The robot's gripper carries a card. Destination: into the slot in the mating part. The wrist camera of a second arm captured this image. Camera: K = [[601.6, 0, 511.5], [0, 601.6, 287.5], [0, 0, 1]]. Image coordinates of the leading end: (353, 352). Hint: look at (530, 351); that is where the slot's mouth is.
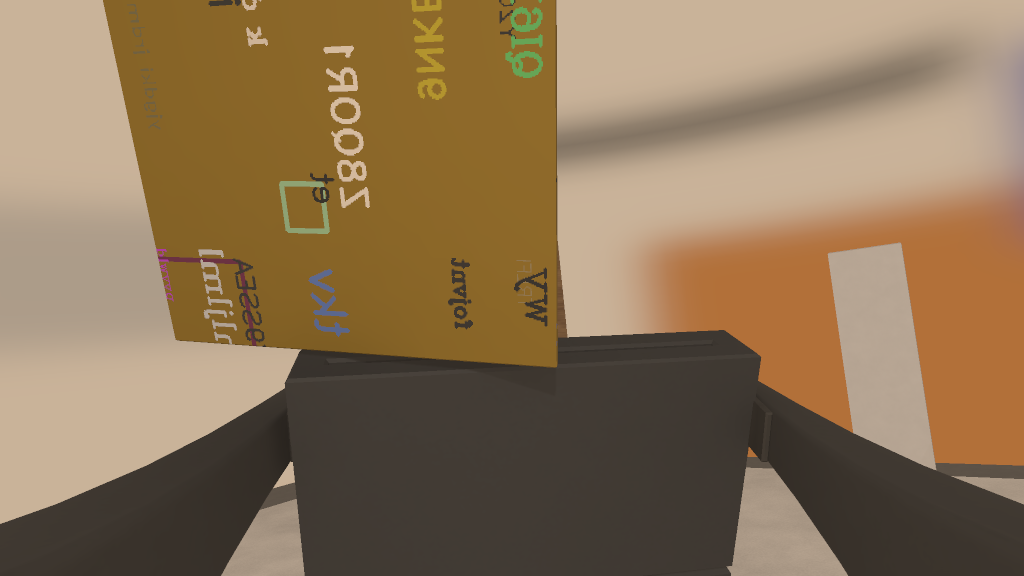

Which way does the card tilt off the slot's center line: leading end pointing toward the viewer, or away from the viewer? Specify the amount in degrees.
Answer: Away, 1°
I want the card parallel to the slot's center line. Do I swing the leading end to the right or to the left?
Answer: Left
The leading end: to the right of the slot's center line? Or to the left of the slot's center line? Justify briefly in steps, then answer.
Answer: Leading end at (353, 352), slot at (530, 351)
Gap along the axis ≈ 1.3 mm
Pushed straight in, it lands at (354, 361)
Its miss has a component of 176.2 px to the left
Scale that way ≈ 7.43 px/mm
Offset = 176.2 / 7.43 = 23.7 mm
Final answer: Left
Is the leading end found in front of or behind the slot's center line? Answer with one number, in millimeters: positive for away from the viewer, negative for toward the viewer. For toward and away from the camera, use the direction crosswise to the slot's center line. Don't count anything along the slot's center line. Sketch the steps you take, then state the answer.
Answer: Leading end at (353, 352), slot at (530, 351)
Gap along the axis ≈ 1.3 mm
Pushed straight in, it lands at (354, 361)
Its miss has a component of 3.9 px toward the viewer
Scale that way ≈ 2.88 px/mm
Offset = 3.9 / 2.88 = 1.4 mm
Final answer: -1.4
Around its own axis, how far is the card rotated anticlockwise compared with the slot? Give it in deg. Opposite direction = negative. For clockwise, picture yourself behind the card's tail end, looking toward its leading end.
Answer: -22
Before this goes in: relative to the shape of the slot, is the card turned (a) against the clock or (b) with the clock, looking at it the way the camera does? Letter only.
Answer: b
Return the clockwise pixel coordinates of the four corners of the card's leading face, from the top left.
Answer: (184, 341), (188, 339), (546, 364), (545, 367)
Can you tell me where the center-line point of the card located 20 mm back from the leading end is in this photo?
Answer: (336, 201)
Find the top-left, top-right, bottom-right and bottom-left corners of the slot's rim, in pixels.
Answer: (337, 359), (704, 341), (708, 344), (336, 363)
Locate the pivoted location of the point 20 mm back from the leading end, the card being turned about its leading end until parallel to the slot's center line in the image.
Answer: (343, 200)
